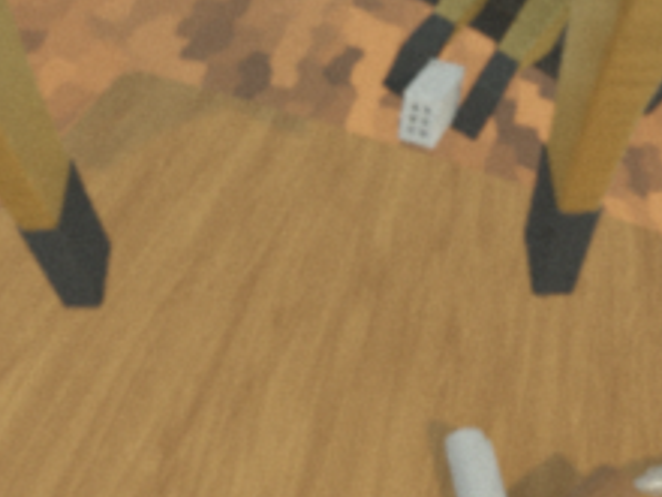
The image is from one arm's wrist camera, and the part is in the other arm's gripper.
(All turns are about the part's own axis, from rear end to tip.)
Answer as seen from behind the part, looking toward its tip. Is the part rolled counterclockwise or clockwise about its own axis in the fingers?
Clockwise

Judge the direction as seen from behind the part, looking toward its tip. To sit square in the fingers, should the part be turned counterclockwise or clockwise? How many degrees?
Counterclockwise, 18 deg
